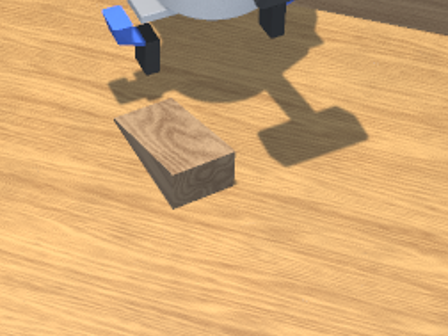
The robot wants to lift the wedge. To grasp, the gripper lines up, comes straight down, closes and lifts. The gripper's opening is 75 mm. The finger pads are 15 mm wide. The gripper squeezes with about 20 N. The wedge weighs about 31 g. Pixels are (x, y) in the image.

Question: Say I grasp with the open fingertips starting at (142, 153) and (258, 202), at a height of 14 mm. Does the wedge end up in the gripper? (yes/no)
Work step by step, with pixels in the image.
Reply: Way in: a finger hits the wedge at (143, 146).
Answer: no
